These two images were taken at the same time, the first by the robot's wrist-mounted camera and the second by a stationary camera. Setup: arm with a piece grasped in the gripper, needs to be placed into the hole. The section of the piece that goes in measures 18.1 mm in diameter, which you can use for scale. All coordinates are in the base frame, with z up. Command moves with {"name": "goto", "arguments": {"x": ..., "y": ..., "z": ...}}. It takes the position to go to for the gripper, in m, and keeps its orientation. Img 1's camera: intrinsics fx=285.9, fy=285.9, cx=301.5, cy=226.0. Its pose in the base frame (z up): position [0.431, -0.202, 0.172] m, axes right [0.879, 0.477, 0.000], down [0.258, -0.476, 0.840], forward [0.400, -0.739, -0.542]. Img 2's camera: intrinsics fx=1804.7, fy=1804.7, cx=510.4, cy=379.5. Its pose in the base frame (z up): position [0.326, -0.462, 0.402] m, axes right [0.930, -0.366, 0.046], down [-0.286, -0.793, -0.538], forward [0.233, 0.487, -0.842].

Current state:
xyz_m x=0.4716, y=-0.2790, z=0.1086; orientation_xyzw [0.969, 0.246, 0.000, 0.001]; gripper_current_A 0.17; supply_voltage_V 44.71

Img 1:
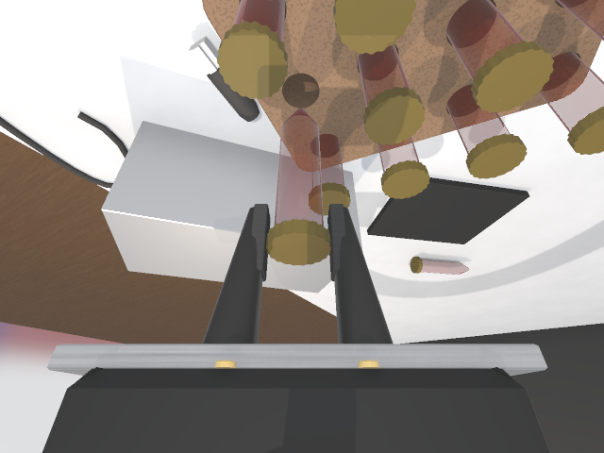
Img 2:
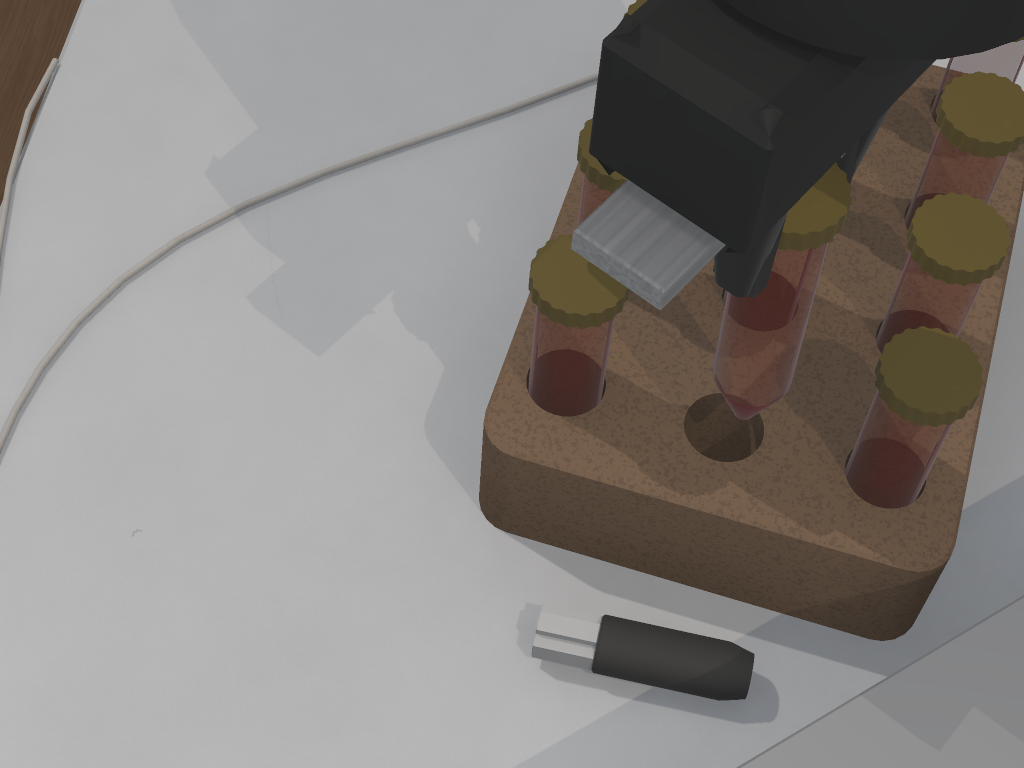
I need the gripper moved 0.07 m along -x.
{"name": "goto", "arguments": {"x": 0.4016, "y": -0.2790, "z": 0.1086}}
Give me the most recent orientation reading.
[0.969, 0.246, 0.000, 0.001]
